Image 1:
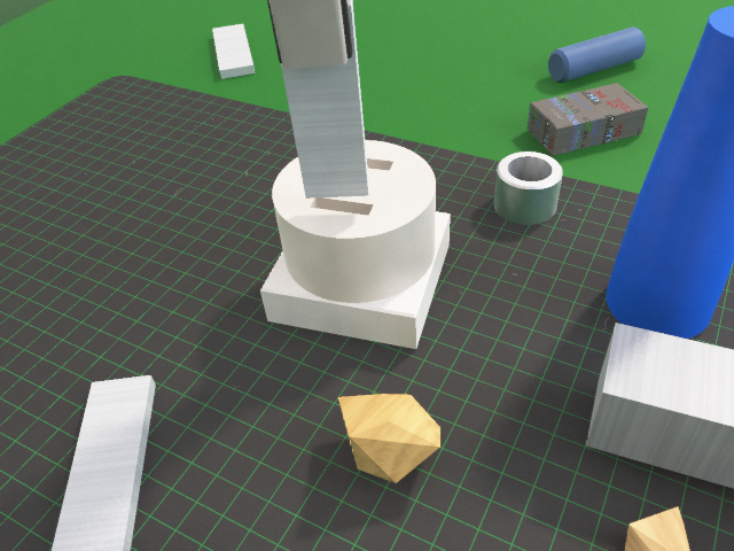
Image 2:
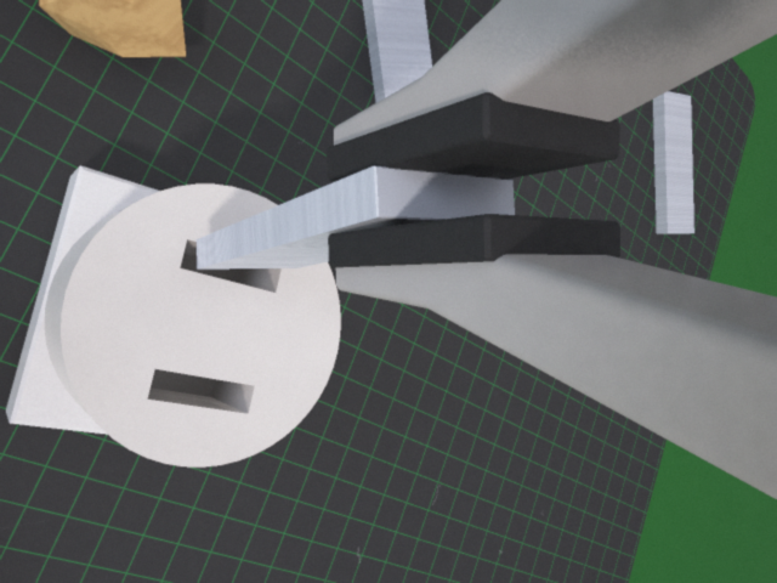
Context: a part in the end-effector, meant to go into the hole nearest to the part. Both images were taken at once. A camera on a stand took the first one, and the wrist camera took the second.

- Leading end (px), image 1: (337, 191)
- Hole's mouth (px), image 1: (341, 205)
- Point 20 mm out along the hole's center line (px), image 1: (336, 163)
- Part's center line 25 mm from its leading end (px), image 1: (330, 137)
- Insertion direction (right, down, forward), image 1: [0.06, 0.71, 0.70]
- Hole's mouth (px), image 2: (233, 267)
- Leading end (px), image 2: (248, 254)
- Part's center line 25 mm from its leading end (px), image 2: (295, 241)
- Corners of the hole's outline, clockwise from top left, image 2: (187, 239), (282, 266), (275, 293), (179, 268)
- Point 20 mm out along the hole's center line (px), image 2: (265, 264)
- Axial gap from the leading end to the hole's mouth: 8.8 mm
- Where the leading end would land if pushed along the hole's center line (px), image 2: (235, 256)
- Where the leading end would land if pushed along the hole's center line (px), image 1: (339, 210)

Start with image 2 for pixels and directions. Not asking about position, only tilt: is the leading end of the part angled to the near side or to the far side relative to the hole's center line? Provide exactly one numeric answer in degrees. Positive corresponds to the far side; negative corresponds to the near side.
-1

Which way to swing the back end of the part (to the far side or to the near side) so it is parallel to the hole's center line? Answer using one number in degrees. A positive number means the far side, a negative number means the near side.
-1

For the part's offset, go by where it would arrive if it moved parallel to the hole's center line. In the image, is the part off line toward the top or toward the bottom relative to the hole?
Toward the top

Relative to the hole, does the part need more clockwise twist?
Yes.

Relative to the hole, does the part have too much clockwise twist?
No.

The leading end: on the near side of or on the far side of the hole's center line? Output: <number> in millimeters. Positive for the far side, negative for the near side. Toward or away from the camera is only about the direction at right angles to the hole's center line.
0.8

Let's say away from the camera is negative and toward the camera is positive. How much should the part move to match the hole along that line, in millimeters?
+0.8 mm
